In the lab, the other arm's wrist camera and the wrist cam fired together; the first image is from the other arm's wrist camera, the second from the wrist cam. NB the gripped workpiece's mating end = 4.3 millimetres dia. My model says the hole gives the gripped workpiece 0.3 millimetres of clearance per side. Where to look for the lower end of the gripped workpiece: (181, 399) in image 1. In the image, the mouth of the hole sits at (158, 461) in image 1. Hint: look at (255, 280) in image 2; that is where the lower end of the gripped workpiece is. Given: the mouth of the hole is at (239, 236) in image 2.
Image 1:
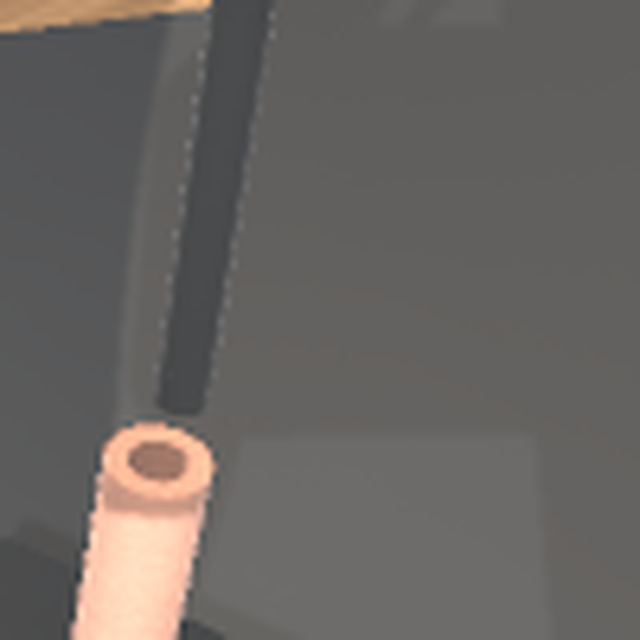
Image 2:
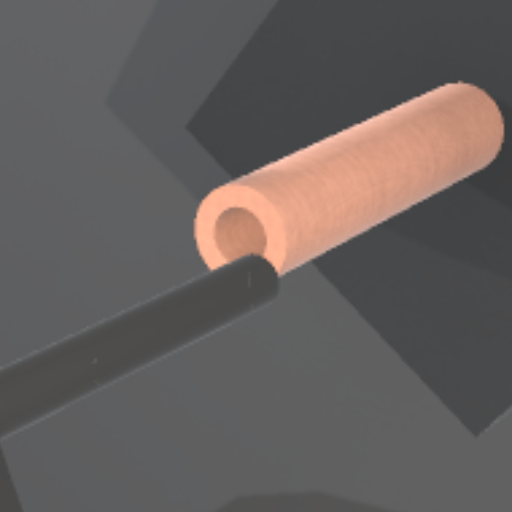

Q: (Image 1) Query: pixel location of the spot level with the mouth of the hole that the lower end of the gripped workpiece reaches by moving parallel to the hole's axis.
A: (174, 430)
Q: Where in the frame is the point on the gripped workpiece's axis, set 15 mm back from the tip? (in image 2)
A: (142, 335)
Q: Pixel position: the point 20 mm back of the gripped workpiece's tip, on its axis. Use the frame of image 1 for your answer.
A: (215, 182)
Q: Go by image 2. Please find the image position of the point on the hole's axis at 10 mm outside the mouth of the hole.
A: (166, 272)
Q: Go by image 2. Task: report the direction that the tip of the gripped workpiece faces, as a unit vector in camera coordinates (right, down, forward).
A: [0.67, -0.33, 0.66]
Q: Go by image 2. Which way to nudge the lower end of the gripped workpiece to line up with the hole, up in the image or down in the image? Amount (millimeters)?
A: 3.6 mm up
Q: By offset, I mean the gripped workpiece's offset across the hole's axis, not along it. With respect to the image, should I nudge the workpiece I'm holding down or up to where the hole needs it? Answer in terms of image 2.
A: up
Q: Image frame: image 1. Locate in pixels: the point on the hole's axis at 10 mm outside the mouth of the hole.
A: (178, 360)
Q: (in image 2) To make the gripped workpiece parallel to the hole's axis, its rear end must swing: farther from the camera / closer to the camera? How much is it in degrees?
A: 1° farther
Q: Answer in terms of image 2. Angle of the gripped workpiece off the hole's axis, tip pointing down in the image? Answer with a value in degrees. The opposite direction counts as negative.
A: 1
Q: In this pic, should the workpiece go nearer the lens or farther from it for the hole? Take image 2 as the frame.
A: Farther
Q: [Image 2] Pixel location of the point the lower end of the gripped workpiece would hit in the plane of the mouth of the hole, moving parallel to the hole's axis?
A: (277, 269)
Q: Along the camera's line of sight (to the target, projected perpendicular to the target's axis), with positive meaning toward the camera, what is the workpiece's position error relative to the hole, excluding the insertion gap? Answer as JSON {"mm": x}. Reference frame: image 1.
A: {"mm": -4.0}
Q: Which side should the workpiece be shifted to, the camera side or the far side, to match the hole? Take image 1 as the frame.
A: The camera side, 4.0 mm.
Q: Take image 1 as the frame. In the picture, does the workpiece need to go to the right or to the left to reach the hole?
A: It needs to go to the left.
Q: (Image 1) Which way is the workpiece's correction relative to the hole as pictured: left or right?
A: Left
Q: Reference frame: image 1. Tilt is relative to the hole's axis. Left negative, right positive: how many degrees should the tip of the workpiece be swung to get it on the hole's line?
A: -2°
